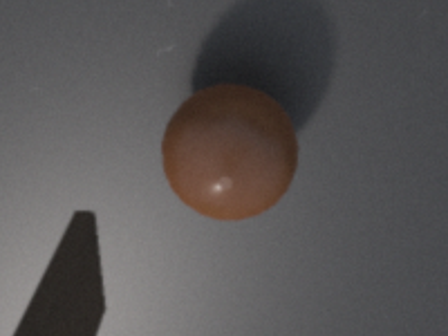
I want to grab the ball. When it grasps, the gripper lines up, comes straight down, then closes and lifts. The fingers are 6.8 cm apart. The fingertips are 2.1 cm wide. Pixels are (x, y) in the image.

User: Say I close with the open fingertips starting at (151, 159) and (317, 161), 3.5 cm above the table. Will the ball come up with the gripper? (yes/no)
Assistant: yes
